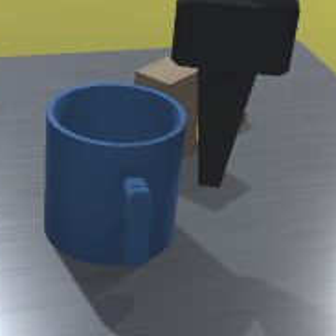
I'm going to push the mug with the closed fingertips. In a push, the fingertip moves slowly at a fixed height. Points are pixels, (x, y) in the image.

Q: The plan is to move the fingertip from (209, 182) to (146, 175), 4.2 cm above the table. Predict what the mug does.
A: It slides along with almost no turn.

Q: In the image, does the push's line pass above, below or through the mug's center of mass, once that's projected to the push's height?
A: Through it

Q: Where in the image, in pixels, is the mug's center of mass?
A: (113, 186)

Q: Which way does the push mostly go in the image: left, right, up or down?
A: left
